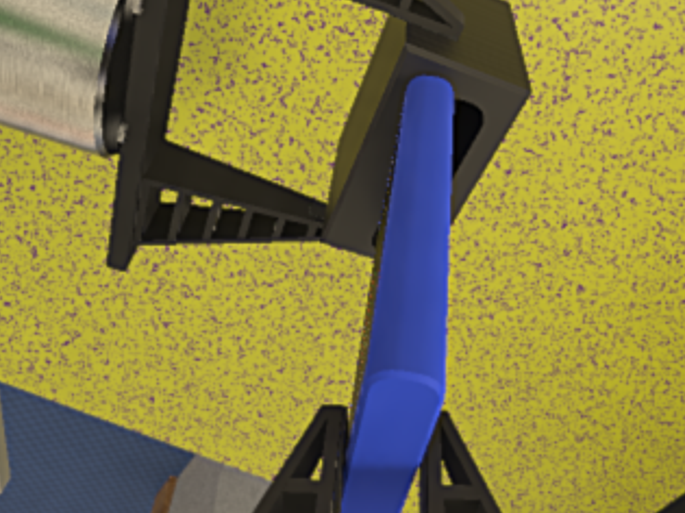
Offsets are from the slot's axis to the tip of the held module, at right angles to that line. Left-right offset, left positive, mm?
3 mm

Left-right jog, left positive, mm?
-3 mm

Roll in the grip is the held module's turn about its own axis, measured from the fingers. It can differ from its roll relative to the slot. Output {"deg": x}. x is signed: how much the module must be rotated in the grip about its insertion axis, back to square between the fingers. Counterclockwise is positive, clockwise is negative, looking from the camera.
{"deg": 7.7}

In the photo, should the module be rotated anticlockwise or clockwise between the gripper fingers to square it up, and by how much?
It should be rotated 7.7° anticlockwise between the fingers.

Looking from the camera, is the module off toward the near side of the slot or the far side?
Near side

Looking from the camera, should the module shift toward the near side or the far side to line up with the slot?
Far side

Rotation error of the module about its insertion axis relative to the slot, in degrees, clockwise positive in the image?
-12.0

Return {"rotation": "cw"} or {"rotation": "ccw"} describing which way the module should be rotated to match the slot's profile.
{"rotation": "cw"}

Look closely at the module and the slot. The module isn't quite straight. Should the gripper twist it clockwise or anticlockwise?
clockwise

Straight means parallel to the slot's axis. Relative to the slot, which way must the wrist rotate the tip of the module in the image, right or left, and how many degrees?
Left, 2.7 degrees

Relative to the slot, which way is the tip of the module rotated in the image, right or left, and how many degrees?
Right, 2.7 degrees

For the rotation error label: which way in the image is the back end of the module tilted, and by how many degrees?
Left, 2.7°
